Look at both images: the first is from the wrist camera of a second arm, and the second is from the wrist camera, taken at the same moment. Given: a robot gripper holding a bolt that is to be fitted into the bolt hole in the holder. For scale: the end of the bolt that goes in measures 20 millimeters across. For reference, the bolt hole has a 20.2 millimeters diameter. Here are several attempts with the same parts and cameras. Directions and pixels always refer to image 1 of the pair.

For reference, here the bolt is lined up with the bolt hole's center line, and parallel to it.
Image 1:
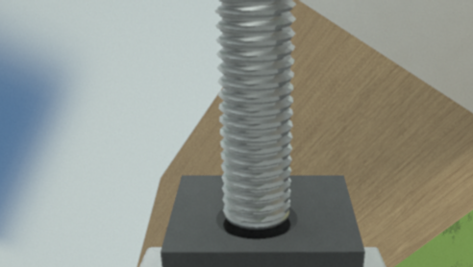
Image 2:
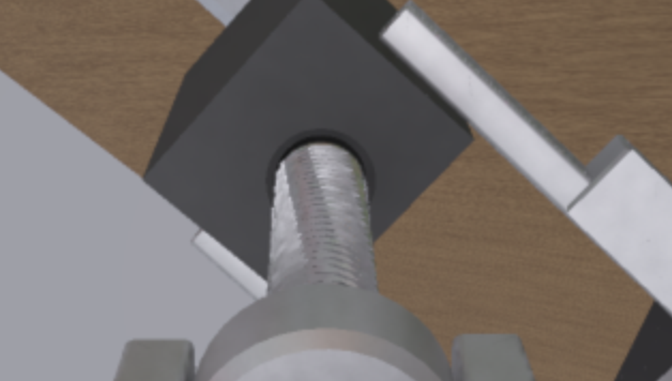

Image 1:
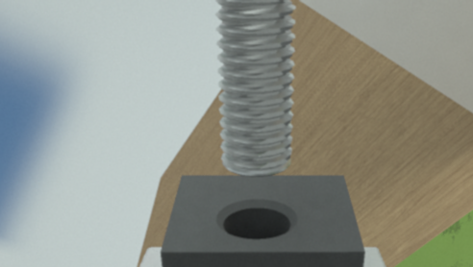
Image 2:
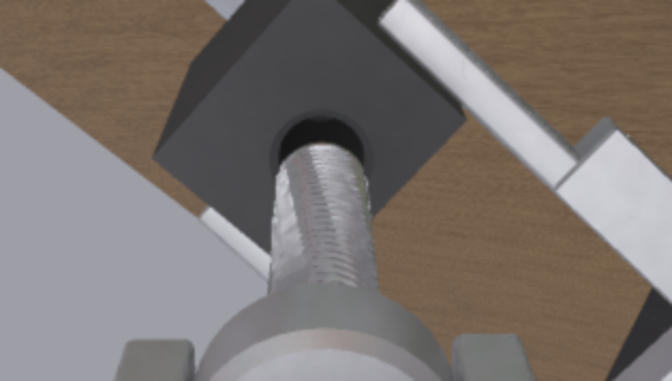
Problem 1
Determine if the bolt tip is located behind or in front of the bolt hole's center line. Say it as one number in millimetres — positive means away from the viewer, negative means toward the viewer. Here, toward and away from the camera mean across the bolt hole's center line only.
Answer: -0.1

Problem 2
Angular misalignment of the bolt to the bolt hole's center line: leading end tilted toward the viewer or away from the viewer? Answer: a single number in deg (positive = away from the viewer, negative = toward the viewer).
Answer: 0

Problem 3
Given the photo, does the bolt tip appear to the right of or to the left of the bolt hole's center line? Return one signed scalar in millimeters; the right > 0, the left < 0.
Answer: +0.1
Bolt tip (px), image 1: (256, 163)
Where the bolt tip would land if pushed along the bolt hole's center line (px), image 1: (257, 218)

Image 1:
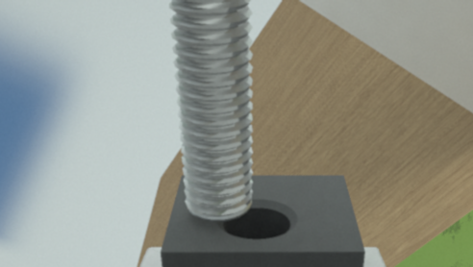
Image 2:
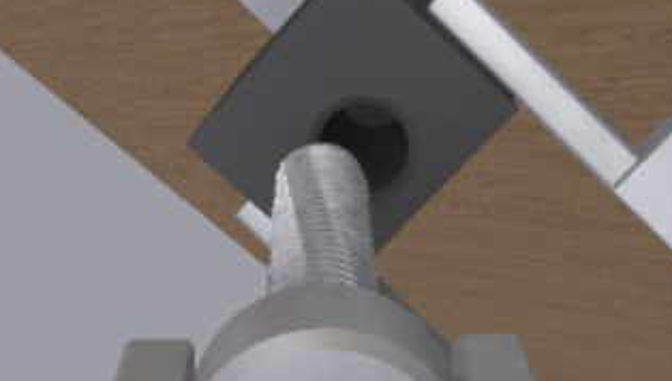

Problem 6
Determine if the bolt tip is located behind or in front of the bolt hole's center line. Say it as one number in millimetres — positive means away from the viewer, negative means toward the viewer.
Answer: +2.6

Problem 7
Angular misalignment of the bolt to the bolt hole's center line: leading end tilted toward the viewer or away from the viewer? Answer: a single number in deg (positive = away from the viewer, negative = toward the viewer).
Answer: +5

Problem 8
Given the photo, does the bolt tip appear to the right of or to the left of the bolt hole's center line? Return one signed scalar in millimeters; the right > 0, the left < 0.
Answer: -11.0
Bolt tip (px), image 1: (219, 204)
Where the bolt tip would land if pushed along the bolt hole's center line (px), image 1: (219, 214)

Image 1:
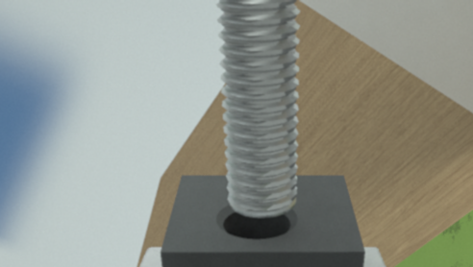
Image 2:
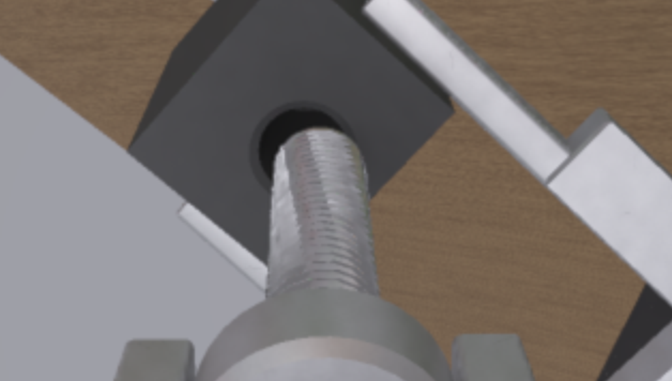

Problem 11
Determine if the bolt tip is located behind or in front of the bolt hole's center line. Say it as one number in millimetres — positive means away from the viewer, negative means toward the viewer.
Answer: -3.5

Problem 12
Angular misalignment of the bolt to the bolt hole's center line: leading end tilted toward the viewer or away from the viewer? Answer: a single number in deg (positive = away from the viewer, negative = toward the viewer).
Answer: +1

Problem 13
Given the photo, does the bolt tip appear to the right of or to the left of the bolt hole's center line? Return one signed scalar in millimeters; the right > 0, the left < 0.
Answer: +1.7
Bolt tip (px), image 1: (262, 202)
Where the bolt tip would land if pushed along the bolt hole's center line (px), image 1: (262, 224)
